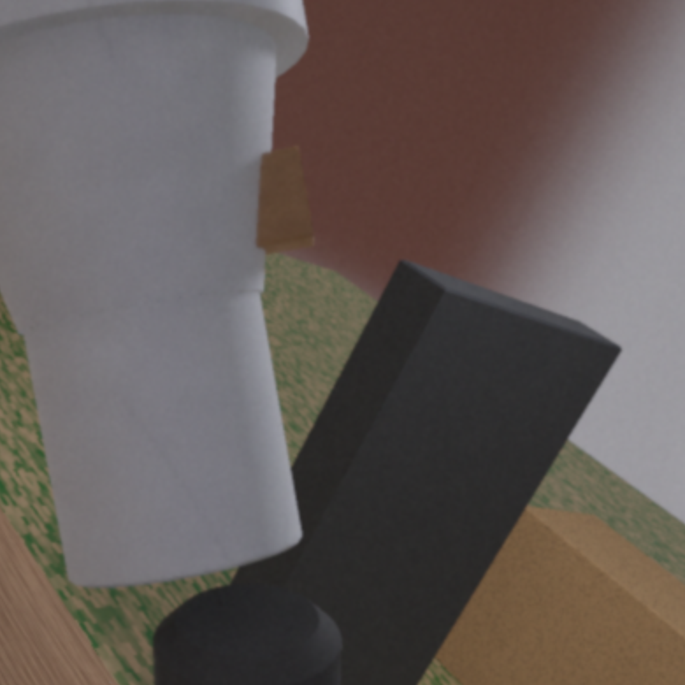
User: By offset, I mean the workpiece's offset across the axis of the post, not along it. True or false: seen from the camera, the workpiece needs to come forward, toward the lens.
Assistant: True
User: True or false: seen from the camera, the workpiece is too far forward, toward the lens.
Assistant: False
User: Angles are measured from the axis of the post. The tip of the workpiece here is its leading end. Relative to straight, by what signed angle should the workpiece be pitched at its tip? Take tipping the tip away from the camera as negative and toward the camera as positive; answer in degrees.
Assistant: -17°
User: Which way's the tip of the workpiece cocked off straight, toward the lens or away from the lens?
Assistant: Toward
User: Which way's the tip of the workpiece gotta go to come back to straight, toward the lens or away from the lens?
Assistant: Away
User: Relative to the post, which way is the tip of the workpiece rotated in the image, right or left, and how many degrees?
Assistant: Right, 9 degrees
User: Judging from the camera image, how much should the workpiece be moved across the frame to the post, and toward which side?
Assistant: 5.4 mm toward the right
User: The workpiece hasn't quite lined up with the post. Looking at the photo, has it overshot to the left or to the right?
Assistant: It has overshot to the left.
